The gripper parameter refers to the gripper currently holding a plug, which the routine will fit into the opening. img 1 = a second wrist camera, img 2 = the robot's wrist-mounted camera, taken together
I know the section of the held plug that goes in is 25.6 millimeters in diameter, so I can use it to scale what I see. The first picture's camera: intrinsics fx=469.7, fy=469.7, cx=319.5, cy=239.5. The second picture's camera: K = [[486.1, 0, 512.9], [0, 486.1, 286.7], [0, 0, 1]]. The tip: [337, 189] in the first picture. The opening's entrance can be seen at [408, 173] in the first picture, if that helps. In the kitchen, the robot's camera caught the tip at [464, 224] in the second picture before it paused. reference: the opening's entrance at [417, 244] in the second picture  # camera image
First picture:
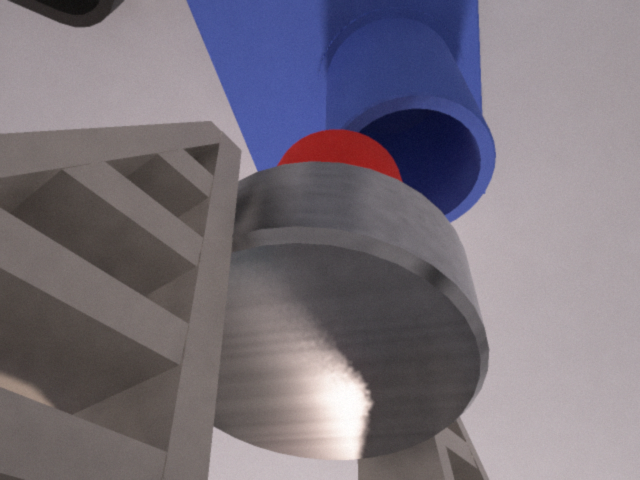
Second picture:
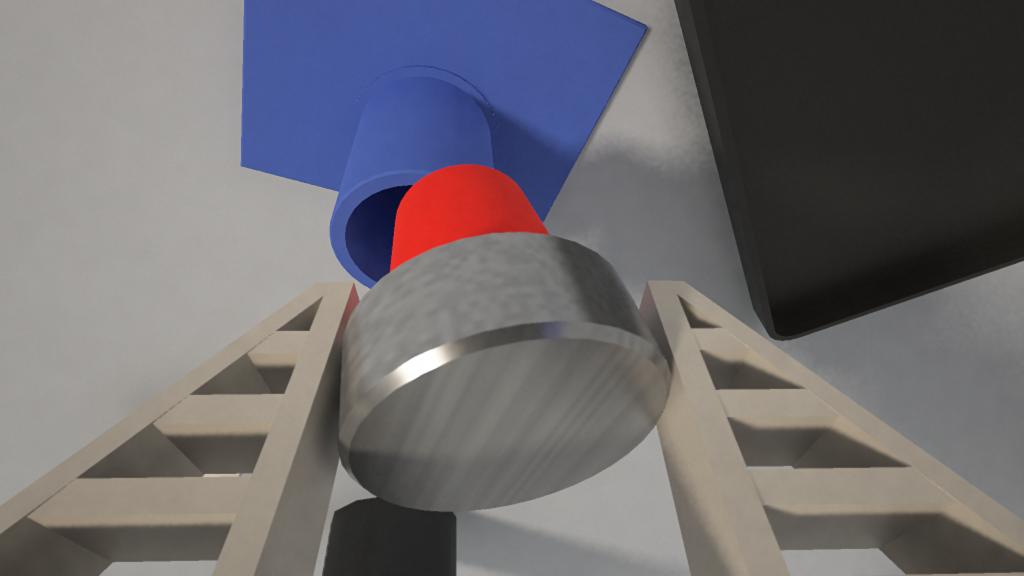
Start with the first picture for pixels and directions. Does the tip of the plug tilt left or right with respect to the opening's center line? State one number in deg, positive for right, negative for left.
+3
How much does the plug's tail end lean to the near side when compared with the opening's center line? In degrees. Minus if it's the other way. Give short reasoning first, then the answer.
If it were straight, the plug would be seen about 36° from end-on
It's seen about 30° from end-on
Its tail end leans 36 - 30 = 6° to the near side, so its tip points to the far side
Answer: +6
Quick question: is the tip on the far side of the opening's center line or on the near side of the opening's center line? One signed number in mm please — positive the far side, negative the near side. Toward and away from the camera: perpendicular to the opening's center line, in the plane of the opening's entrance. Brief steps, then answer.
The first picture: tip at [337, 189], opening at [408, 173]
The second picture: tip at [464, 224], opening at [417, 244]
Let g be the gap along the axis, d the offset away from the first picture's camera, and s the offset to the right in the first picture
s ≈ -12.9 mm
In the first picture it looks -0.2 mm out along the axis: 0.57 g + 0.81 d + 0.1 s = -0.2
In the second picture it looks -4.0 mm out along the axis: 0.64 g - 0.2 d + 0.74 s = -4.0
Solving: g = 7.4 mm, d = -3.9 mm
Answer: -3.9
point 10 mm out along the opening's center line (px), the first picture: [416, 206]
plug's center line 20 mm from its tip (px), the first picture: [327, 261]
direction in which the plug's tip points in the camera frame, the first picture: [0.10, -0.59, 0.81]
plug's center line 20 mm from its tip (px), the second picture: [485, 313]
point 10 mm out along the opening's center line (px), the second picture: [414, 282]
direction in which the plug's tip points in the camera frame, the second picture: [-0.21, -0.69, 0.69]
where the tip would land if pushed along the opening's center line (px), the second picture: [463, 198]
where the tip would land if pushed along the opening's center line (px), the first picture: [337, 165]
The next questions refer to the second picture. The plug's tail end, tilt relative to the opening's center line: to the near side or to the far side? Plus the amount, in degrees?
1° to the near side
